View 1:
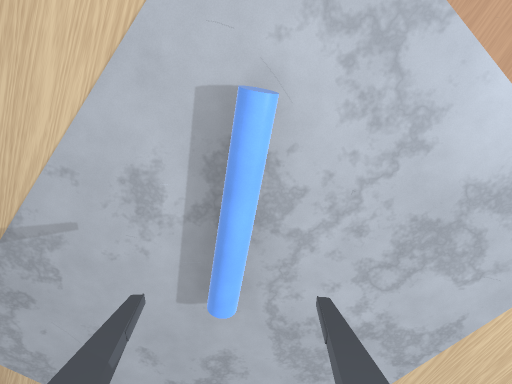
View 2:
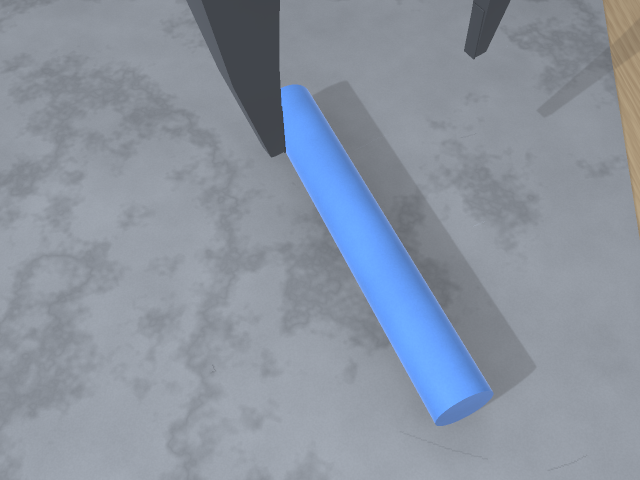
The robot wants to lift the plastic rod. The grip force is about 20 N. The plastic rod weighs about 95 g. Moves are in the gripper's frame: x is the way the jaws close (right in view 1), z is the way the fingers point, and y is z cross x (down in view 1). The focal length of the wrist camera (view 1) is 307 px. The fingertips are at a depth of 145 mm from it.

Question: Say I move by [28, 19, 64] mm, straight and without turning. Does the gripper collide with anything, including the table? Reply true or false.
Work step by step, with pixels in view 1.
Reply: Path of the gripper's tip: [230, 299] to [279, 253]
Height above the table: 110 mm to 46 mm
Nothing is in the way.
Answer: false

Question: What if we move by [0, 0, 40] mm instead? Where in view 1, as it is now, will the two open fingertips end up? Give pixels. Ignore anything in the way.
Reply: [167, 248] and [304, 250]

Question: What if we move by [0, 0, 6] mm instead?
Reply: [149, 289] and [314, 291]

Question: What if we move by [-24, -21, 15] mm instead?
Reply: [101, 242] and [266, 244]

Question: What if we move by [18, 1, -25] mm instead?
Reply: [168, 344] and [370, 347]

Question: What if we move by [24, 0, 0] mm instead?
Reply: [195, 298] and [366, 301]

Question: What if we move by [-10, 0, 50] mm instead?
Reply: [155, 239] and [285, 241]

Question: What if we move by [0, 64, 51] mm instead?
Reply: [180, 316] and [294, 318]

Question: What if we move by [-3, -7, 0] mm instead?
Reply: [137, 286] and [312, 288]
